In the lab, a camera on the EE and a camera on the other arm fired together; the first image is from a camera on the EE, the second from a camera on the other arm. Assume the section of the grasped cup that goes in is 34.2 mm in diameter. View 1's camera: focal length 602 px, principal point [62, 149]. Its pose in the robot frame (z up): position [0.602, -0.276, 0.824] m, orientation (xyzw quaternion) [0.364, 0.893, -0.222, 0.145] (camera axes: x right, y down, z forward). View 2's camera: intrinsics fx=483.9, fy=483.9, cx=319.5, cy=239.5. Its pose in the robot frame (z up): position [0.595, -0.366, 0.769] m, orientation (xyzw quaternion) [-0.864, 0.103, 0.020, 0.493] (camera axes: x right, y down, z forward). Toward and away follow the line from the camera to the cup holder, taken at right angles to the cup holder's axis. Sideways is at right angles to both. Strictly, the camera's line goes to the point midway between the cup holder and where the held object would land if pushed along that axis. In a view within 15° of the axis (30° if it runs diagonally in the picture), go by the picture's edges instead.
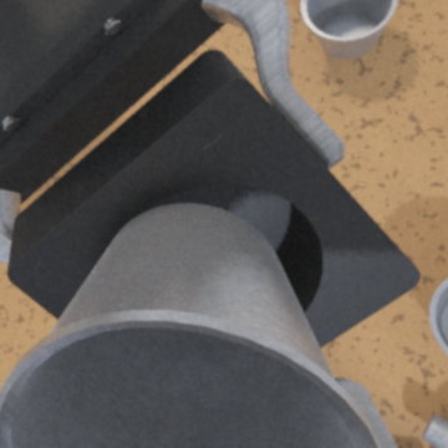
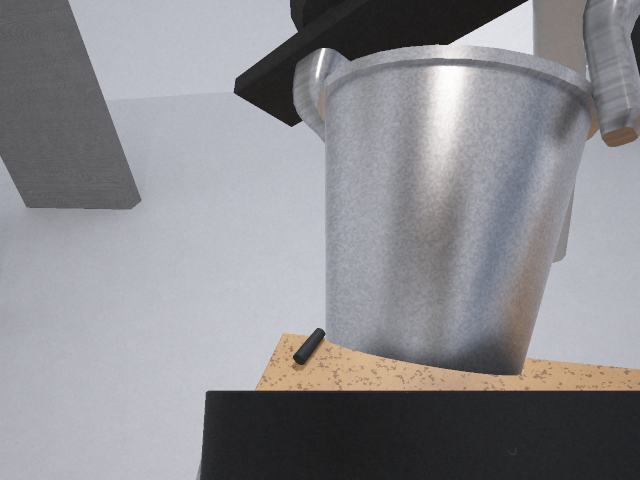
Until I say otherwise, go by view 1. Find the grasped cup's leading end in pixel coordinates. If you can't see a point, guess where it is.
[190, 280]
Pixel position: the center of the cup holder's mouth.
[214, 278]
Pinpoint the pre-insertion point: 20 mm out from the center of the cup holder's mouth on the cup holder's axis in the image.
[240, 347]
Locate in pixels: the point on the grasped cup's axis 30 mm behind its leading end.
[180, 394]
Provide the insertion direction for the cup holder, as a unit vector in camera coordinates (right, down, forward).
[0.00, -0.42, 0.91]
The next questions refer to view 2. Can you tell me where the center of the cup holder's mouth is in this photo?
[404, 390]
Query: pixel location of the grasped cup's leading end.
[419, 353]
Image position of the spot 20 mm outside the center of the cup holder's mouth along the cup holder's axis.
[399, 287]
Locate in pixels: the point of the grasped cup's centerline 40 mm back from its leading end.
[446, 140]
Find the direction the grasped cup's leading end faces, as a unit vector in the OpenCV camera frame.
[-0.15, 0.98, -0.11]
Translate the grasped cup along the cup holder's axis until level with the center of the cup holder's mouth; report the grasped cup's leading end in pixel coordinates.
[421, 390]
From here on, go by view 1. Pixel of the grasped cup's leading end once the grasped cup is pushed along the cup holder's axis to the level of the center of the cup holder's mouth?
[184, 261]
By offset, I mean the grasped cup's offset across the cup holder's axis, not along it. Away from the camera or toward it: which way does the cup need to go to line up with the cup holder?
away
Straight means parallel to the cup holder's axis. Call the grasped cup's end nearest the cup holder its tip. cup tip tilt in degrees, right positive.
12
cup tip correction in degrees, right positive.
-12
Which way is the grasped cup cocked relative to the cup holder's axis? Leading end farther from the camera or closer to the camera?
farther
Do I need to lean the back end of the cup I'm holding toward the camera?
No.
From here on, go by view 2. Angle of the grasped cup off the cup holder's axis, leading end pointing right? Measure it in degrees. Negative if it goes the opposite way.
-11
